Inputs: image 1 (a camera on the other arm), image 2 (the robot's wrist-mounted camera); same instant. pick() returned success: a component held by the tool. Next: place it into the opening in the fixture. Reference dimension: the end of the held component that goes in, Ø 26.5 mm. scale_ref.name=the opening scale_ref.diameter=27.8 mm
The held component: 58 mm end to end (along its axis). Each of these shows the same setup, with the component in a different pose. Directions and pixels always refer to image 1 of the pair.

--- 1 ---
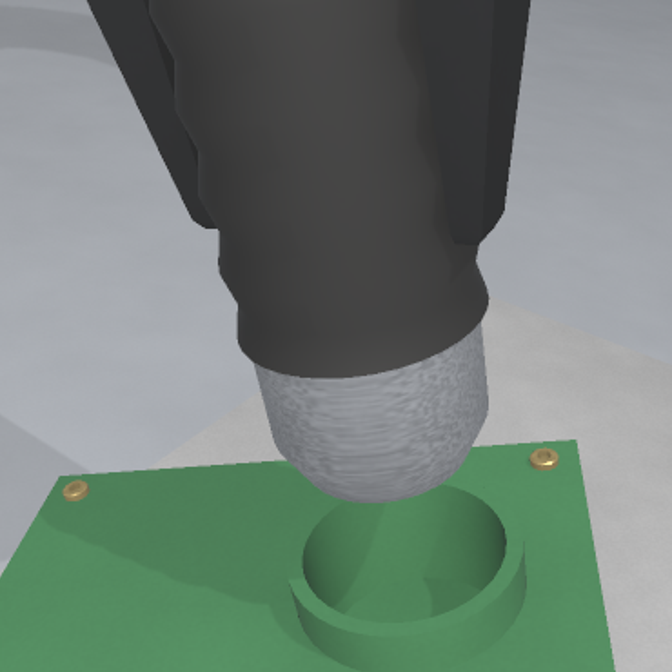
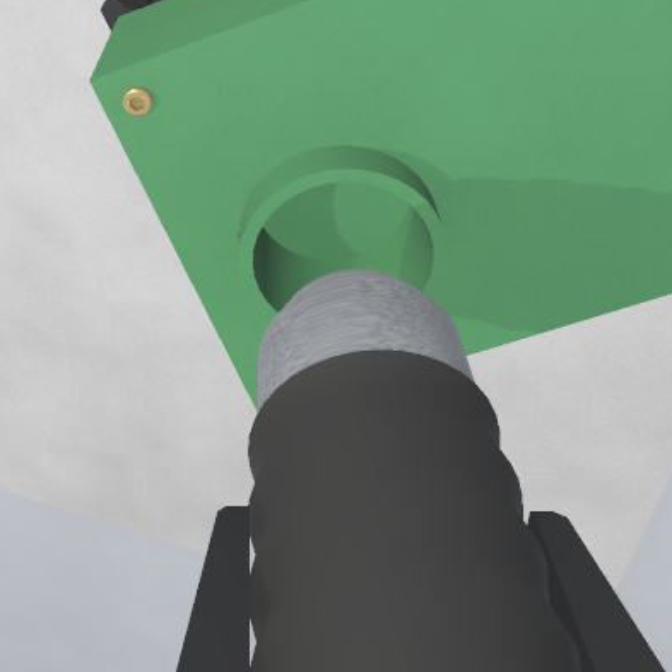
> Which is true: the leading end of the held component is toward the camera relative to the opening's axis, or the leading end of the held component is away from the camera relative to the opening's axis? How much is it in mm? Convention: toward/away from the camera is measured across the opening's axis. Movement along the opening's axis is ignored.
0.0 mm
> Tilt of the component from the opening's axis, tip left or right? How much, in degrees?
0.0 deg
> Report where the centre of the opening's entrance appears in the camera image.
[402, 546]

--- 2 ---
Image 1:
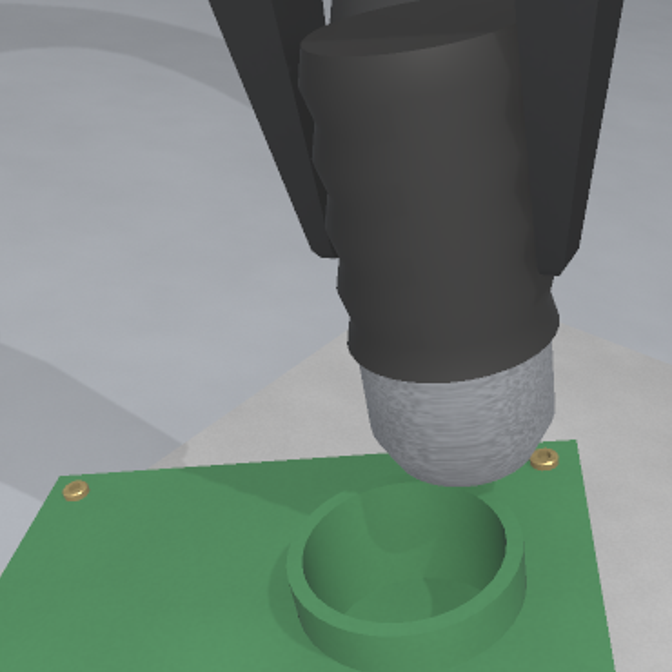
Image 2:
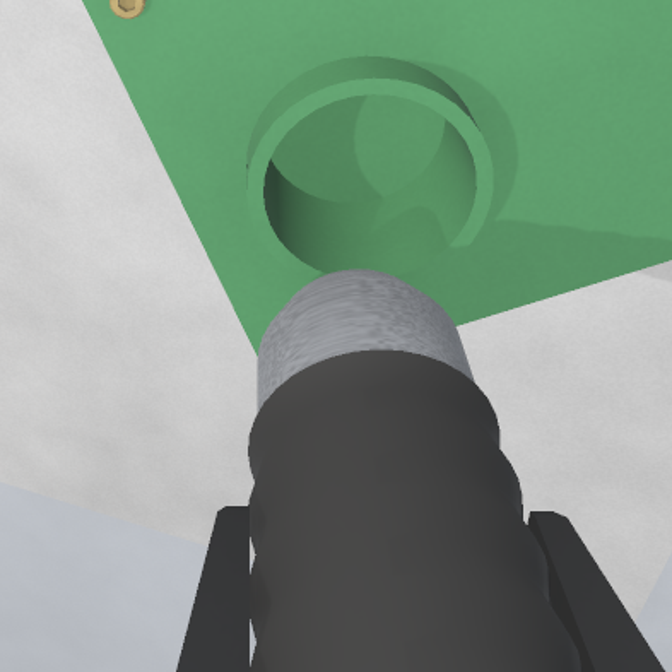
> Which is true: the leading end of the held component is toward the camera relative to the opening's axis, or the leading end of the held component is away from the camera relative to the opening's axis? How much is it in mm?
Away, 17.0 mm
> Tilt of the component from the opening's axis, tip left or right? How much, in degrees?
0.0 deg
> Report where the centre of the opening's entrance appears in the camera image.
[402, 546]

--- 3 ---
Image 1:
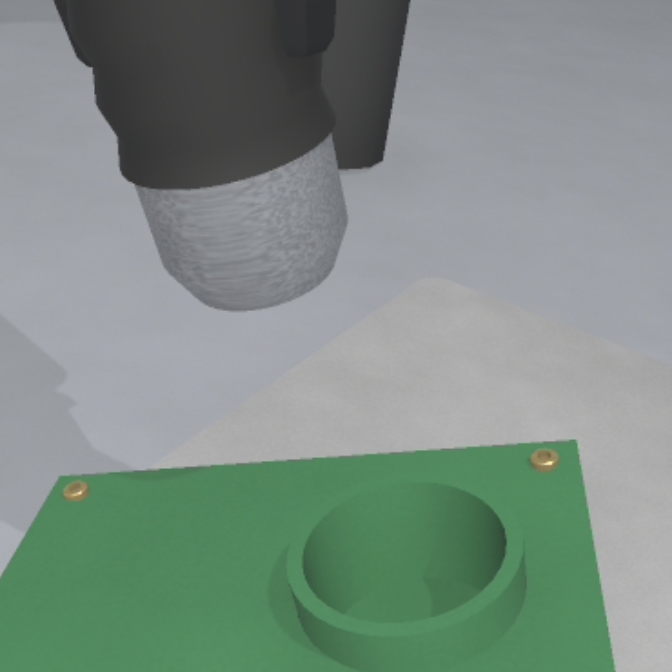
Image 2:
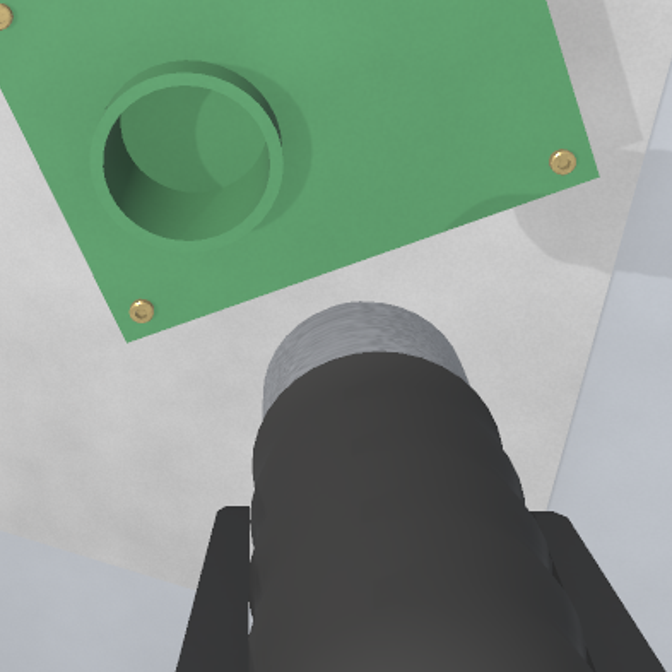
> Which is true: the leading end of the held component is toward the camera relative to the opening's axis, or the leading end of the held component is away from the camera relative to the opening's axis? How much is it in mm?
Away, 29.1 mm
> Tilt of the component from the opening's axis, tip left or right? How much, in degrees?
Right, 1.6 deg
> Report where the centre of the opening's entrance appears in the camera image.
[402, 546]
